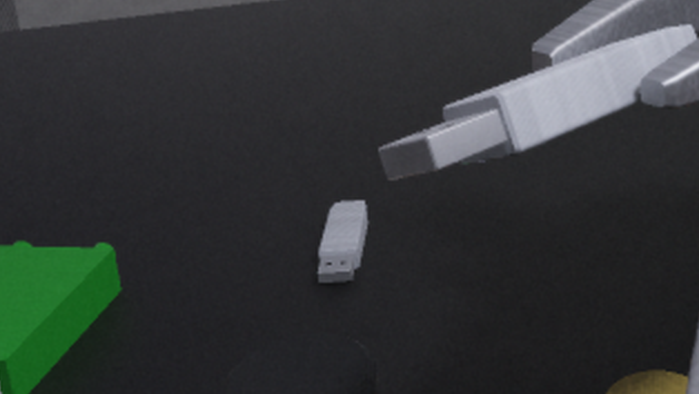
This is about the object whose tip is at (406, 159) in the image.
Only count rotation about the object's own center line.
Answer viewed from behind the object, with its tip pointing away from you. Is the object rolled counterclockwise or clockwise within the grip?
clockwise
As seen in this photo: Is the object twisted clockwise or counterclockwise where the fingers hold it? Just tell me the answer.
counterclockwise
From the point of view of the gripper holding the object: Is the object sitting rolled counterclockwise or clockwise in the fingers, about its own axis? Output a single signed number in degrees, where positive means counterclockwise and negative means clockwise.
-24
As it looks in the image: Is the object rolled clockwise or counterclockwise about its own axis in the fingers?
counterclockwise
